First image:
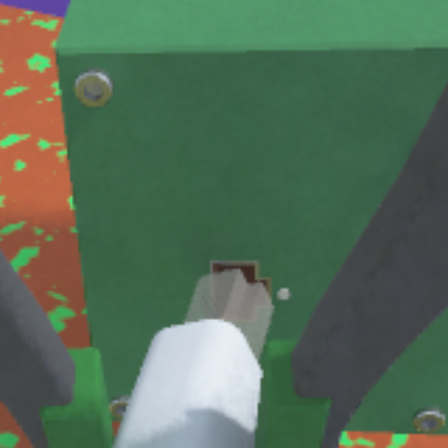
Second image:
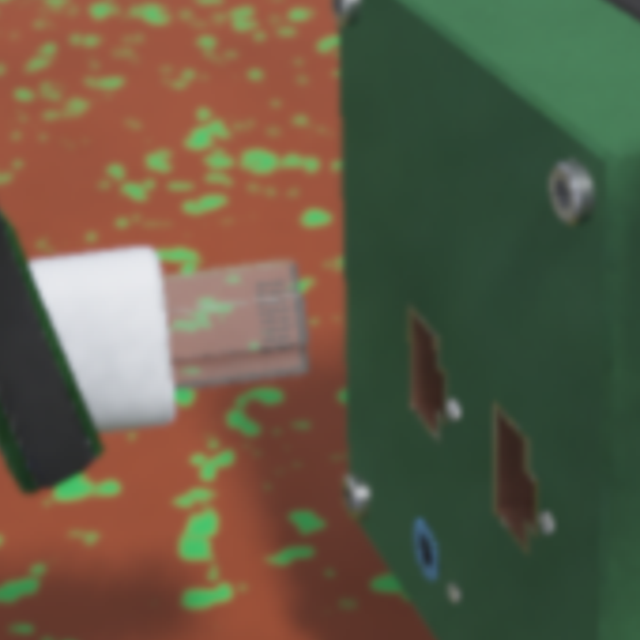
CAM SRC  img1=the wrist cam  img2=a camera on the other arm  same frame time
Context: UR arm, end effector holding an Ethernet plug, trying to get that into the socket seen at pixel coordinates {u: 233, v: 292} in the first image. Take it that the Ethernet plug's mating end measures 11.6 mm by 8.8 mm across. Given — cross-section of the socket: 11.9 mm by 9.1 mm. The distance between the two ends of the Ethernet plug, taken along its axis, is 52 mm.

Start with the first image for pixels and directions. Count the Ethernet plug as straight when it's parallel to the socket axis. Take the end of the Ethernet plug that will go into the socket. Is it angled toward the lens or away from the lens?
Toward the lens

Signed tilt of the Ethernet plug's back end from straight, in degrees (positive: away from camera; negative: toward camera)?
+1.6°

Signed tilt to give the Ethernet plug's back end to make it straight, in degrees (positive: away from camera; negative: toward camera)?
-1.6°

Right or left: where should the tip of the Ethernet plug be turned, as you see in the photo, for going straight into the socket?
left

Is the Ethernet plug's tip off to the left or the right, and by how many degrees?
The right, 8.8°

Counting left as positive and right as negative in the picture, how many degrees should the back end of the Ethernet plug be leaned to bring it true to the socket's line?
-8.8°

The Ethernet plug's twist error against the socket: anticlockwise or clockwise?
The twist error is anticlockwise.

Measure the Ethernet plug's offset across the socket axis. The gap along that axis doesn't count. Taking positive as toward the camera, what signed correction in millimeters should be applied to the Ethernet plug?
-10.6 mm
